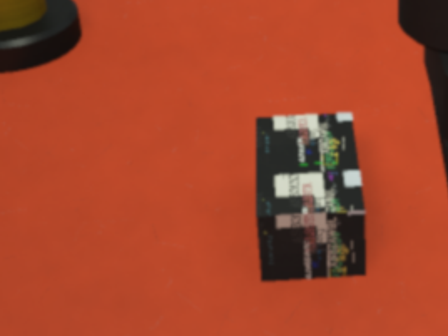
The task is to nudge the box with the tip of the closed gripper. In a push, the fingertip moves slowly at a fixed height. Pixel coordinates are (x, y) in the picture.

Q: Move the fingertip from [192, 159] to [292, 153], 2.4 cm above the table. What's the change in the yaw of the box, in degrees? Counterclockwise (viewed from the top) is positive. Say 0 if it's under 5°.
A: -20
